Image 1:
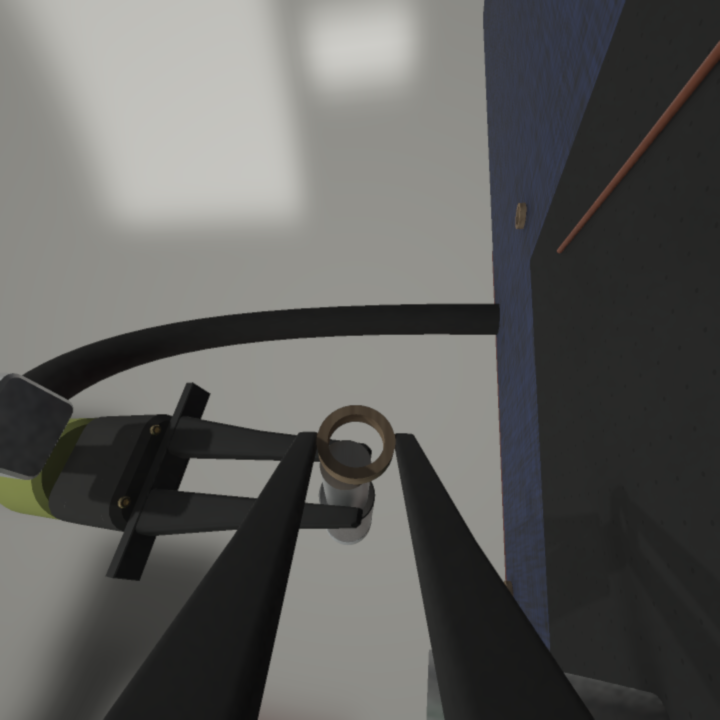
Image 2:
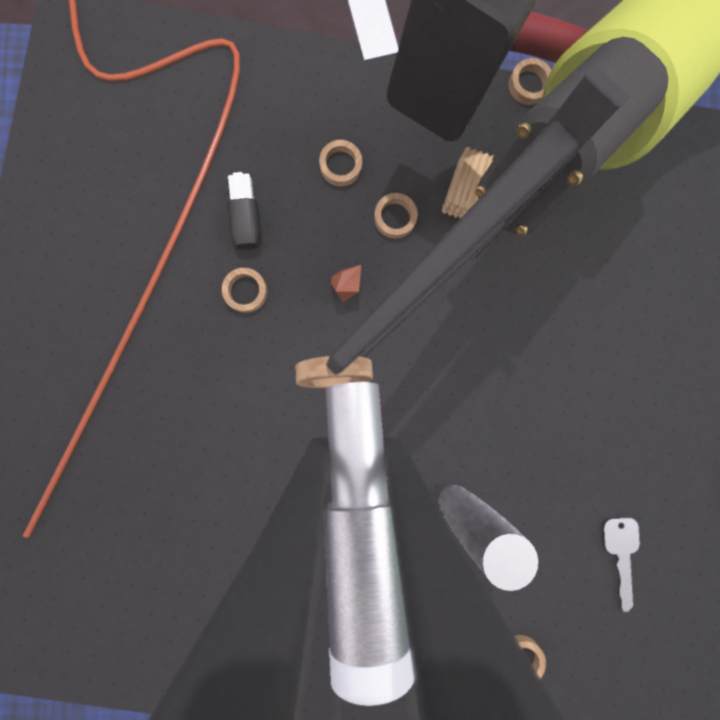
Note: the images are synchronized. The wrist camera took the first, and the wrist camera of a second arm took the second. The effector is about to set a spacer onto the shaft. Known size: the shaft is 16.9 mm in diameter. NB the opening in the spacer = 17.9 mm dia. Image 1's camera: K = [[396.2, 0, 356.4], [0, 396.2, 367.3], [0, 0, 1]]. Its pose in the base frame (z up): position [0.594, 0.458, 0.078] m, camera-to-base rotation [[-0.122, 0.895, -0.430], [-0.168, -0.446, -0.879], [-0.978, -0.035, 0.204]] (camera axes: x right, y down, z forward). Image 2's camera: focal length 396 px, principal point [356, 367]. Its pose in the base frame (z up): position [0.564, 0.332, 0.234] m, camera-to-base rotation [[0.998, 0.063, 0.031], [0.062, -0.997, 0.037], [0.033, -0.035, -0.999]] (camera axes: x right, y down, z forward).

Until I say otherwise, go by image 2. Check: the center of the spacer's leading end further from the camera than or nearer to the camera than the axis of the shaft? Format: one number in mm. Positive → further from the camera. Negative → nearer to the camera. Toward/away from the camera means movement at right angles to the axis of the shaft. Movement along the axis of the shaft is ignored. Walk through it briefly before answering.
Image 2: leading end at [334, 382], shaft at [352, 387]
Image 1: leading end at [355, 446], shaft at [345, 464]
Let g be the gap along the axis, d the offset away from image 2's camera, and s the offset to the right in image 2
s ≈ -5.4 mm
In image 2 it looks 2.0 mm out along the axis: 0.99 g - 0.15 d = 2.0
In image 1 it looks 3.6 mm across the axis (right is positive): 0.98 d - 0.2 s = 3.6
Solving: g = 2.4 mm, d = 2.6 mm
Answer: +2.6

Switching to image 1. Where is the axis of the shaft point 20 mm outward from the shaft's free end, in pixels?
[344, 440]

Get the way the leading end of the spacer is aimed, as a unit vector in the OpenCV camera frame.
[-0.01, 0.54, 0.84]

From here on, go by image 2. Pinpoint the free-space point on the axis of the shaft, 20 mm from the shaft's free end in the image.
[347, 327]

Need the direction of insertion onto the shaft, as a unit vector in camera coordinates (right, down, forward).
[0.07, 0.98, -0.19]

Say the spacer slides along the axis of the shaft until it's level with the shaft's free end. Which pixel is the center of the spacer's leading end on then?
[335, 389]

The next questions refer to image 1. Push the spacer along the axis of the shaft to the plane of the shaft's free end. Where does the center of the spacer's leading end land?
[355, 449]
